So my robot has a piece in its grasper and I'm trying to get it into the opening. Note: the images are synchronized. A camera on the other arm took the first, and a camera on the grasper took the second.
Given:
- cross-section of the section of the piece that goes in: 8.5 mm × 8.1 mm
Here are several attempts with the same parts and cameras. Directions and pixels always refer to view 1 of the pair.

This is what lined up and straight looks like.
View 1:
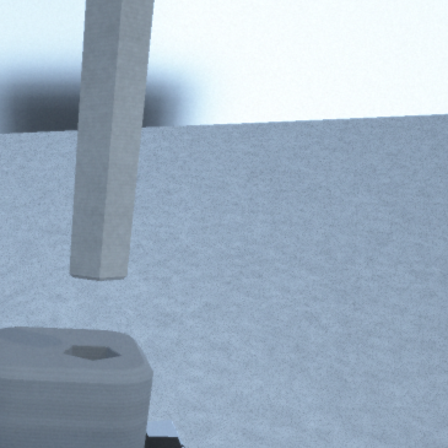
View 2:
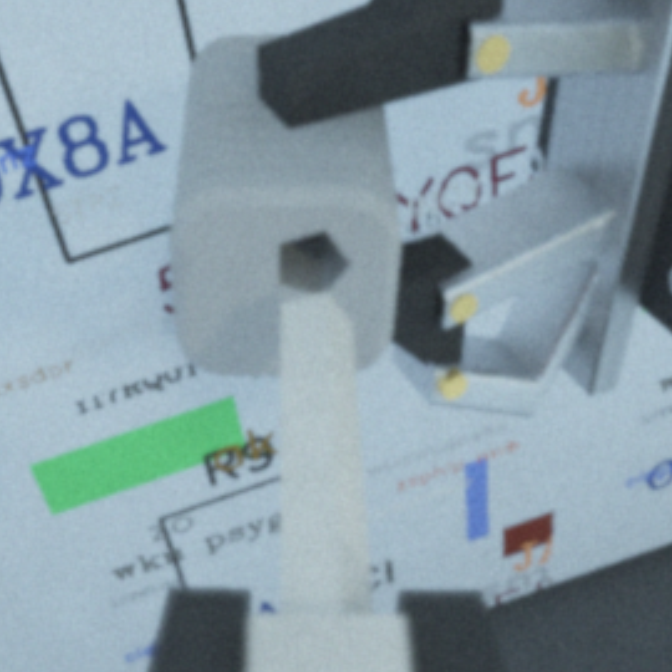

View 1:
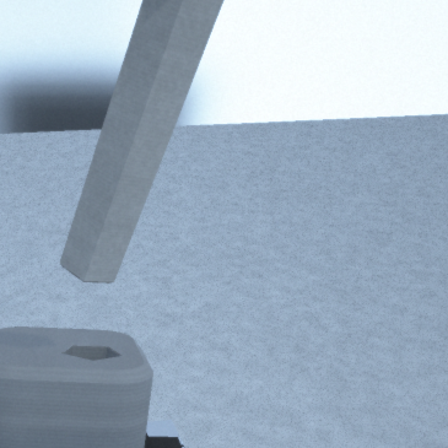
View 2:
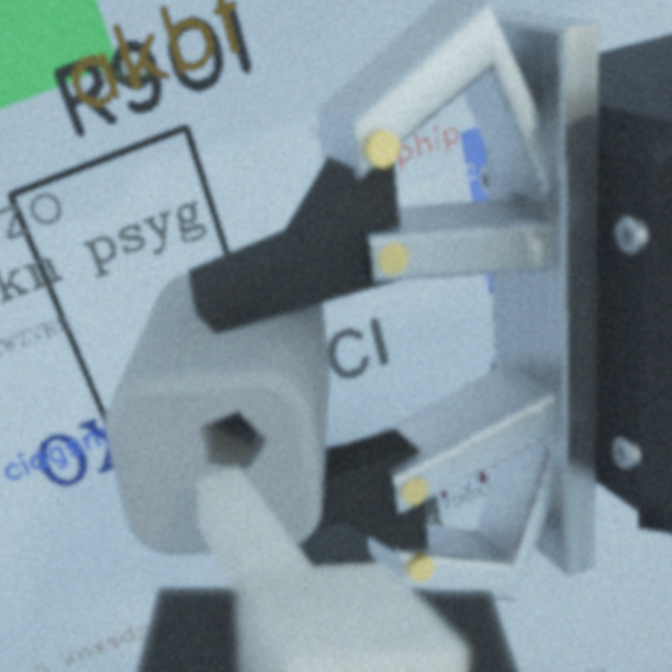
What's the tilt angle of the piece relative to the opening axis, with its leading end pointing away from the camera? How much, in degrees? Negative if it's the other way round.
16

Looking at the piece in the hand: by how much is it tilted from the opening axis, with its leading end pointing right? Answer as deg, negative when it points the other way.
-15

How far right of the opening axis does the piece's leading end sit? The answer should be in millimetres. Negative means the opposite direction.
-1.6
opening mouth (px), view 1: [91, 351]

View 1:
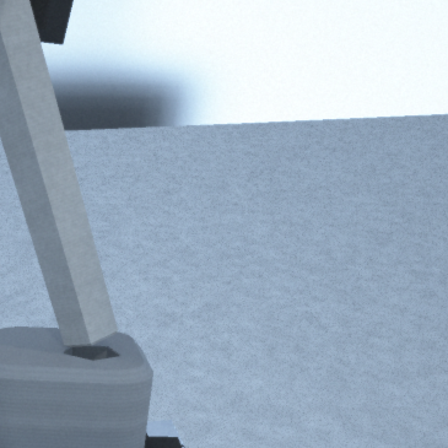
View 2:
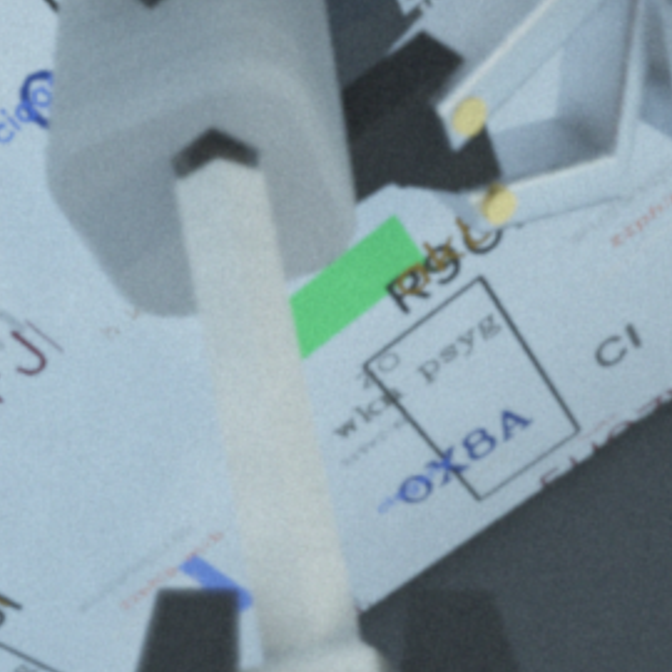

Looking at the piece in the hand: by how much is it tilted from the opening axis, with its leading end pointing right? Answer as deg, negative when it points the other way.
20

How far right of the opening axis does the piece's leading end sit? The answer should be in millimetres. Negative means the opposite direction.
-0.1
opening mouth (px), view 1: [91, 351]
